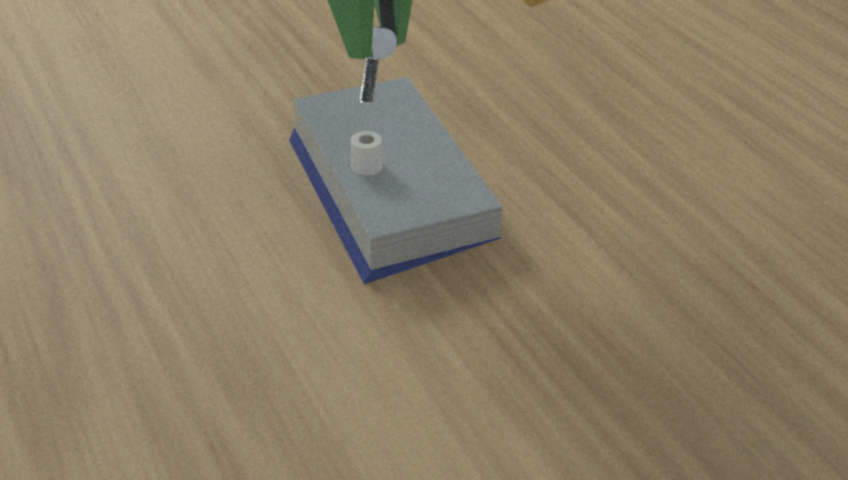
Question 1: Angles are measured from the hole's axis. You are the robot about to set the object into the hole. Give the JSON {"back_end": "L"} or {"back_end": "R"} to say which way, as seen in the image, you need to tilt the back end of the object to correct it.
{"back_end": "L"}
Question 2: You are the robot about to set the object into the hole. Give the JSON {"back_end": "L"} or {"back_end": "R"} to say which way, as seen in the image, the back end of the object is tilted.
{"back_end": "R"}
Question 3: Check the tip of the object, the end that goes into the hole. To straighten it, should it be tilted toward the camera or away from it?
Away from it
